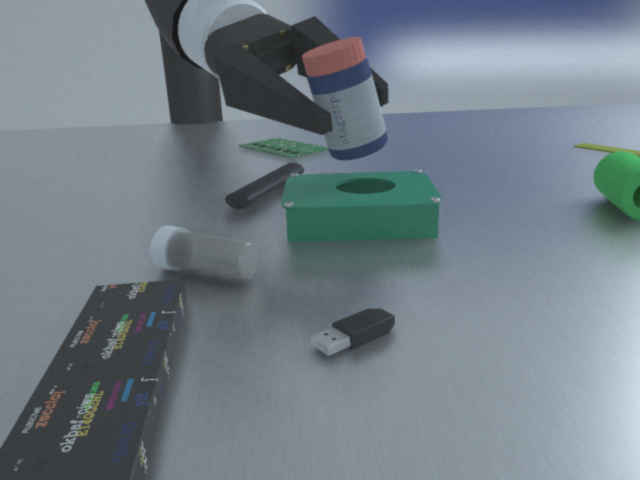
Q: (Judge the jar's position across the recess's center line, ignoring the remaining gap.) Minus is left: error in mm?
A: -3.6 mm
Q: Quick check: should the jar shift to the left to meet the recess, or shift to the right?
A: It should shift to the right.
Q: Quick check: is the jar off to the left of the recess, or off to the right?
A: It's off to the left.
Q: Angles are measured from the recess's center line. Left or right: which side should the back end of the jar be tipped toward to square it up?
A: Right
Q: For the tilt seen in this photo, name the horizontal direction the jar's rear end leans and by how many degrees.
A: Left, 14°
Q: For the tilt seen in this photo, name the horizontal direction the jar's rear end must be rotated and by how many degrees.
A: Right, 14°
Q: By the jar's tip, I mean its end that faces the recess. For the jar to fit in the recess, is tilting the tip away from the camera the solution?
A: No
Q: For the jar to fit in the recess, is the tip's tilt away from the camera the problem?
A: Yes
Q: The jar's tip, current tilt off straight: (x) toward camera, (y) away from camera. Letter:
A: y
